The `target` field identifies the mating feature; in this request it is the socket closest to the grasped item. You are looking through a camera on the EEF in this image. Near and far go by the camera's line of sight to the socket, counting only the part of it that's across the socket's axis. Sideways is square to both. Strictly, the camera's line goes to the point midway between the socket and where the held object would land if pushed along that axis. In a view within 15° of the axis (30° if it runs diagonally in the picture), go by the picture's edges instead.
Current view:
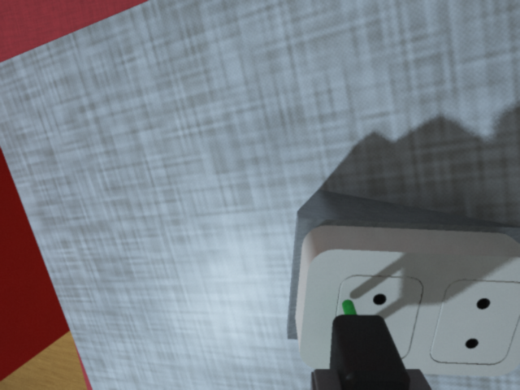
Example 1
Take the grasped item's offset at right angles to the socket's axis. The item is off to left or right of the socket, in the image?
Left
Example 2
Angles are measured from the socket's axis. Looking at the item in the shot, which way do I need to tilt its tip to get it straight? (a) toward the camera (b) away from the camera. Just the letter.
a
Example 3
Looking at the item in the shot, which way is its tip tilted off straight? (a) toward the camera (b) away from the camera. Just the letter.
b
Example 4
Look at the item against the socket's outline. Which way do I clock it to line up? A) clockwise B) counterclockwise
A
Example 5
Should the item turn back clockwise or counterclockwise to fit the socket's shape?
clockwise
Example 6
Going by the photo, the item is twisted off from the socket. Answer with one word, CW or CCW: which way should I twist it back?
CW
